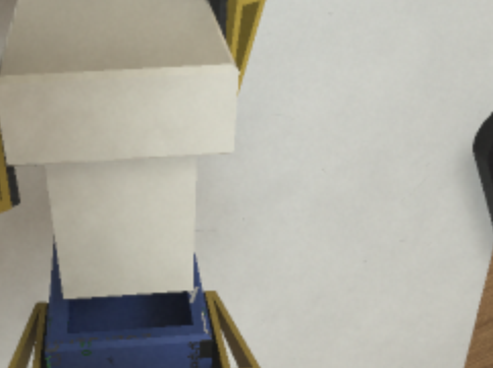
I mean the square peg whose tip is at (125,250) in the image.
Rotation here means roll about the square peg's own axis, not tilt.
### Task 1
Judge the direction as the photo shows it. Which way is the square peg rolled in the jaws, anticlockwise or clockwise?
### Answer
clockwise

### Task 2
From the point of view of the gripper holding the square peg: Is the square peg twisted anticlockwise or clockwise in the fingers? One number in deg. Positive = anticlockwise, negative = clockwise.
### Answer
-31

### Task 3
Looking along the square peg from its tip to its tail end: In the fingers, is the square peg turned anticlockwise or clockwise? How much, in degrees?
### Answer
31° anticlockwise
